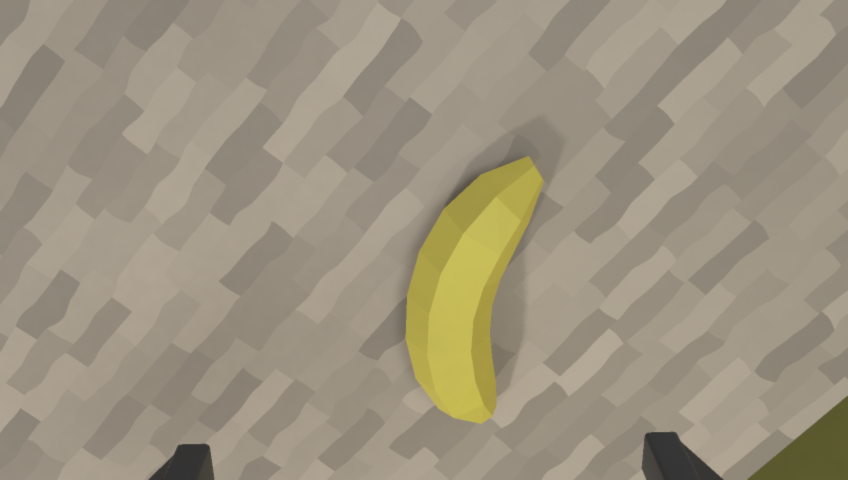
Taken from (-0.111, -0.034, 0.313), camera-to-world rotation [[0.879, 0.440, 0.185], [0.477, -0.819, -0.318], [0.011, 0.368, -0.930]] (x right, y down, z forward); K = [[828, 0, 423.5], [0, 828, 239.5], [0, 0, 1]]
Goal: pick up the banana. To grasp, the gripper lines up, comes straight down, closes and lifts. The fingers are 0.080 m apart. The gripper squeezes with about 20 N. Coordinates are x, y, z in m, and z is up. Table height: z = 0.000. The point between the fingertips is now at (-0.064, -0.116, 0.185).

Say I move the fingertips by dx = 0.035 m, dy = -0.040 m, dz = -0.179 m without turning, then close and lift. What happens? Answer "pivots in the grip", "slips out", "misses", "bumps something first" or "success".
success

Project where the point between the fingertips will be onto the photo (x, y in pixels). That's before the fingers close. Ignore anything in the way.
(448, 293)
